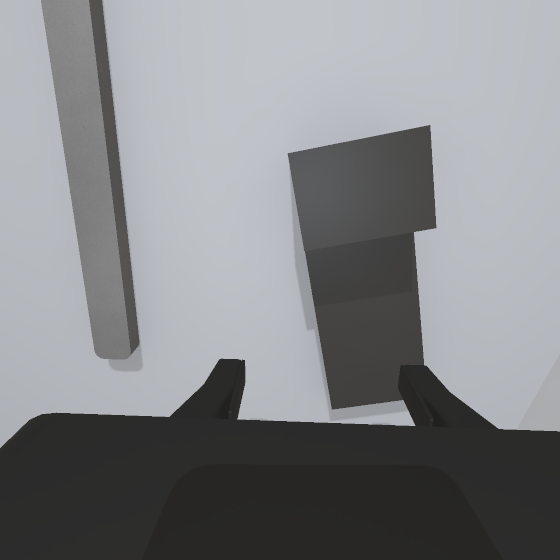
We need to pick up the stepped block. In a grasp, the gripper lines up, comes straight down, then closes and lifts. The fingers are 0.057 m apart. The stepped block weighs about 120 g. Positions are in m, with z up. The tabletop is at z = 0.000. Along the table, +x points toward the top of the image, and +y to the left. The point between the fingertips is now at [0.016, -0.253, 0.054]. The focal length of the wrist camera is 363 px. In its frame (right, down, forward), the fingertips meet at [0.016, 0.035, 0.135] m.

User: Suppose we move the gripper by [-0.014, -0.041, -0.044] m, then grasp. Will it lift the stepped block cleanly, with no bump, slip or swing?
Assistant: No

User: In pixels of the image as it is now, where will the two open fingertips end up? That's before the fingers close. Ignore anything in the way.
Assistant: [340, 350] and [456, 353]

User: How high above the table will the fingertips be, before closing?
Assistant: 0.010 m

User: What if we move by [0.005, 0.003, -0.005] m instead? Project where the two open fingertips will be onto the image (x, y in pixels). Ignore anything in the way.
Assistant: [238, 352] and [388, 356]

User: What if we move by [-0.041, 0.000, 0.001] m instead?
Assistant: [247, 460] and [389, 465]
